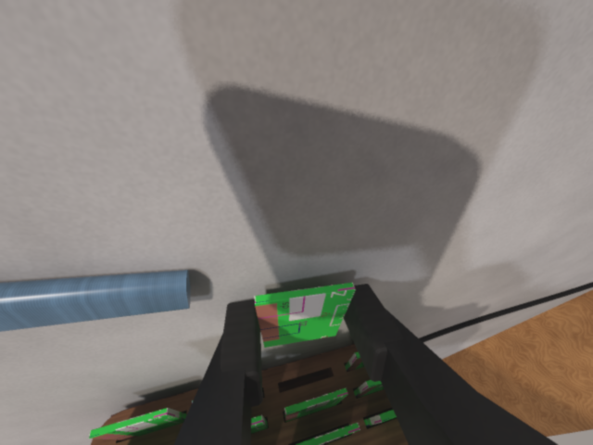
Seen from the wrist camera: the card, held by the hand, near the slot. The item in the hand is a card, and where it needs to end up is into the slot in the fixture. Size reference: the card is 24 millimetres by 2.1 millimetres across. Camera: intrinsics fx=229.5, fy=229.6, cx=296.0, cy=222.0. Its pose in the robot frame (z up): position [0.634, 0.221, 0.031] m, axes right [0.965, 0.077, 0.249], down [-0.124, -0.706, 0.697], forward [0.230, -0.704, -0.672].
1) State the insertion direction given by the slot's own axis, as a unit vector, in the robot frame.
[0.05, -1.00, 0.00]
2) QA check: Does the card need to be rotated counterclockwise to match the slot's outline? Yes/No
Yes
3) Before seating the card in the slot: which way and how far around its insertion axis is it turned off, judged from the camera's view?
clockwise 5°
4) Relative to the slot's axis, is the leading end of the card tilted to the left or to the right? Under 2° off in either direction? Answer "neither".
neither
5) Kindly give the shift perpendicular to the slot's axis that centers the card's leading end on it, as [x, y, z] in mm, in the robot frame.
[3.4, 0.2, 4.9]
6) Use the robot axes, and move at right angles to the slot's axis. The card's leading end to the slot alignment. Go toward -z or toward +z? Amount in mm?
+z, 4.9 mm
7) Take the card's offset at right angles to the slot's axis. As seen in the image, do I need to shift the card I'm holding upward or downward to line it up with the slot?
downward
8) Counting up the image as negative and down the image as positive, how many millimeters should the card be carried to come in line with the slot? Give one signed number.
+3.9 mm
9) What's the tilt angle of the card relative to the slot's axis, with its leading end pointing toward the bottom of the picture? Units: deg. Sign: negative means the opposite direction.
0
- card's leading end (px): [300, 338]
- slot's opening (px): [306, 379]
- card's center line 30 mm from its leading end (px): [305, 296]
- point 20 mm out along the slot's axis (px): [309, 368]
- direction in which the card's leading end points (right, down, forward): [-0.03, 0.70, 0.71]
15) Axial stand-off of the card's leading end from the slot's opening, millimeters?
Can't tell exactly when looking along the axis: about 34 to 47 mm. A look from the side would help.
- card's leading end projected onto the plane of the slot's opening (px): [296, 369]
